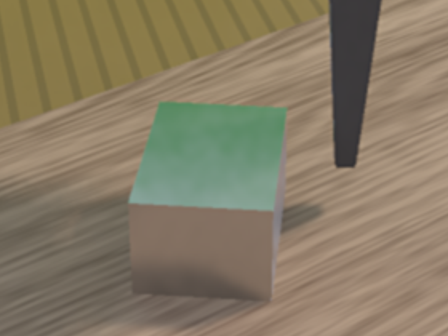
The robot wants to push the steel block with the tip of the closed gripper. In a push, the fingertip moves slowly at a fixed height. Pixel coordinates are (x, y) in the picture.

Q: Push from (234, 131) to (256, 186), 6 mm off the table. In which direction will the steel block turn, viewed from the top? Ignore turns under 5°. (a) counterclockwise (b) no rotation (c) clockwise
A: c

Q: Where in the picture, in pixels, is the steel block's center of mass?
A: (212, 196)

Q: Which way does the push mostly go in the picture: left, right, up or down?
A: down
